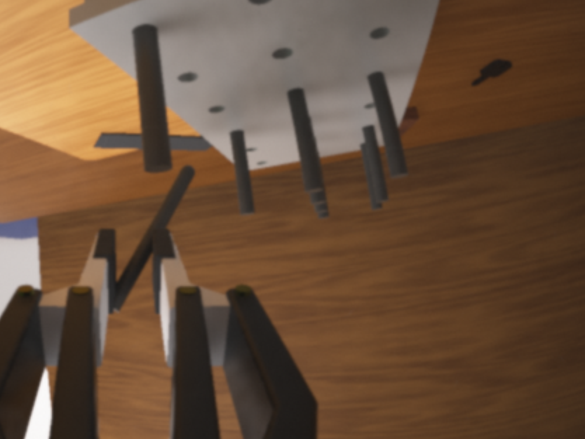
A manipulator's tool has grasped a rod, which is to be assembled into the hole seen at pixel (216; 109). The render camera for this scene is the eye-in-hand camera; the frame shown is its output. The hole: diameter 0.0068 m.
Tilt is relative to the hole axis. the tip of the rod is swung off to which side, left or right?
right
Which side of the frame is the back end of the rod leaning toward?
Left
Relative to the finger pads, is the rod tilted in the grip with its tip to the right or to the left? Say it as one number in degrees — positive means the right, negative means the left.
28.7
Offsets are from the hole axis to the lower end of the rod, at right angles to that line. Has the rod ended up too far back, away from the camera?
Yes
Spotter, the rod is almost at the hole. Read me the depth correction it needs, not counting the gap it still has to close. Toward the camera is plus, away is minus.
+25 mm
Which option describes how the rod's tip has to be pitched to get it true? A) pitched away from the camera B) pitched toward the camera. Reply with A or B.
B
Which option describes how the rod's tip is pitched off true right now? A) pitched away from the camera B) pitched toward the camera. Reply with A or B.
A
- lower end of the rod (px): [190, 166]
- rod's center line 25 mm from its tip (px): [164, 213]
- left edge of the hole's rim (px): [207, 110]
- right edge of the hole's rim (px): [225, 108]
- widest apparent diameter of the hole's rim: 17 px
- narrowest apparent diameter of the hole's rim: 7 px
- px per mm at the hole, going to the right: 2.6
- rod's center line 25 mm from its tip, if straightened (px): [196, 223]
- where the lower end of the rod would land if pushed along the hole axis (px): [187, 134]
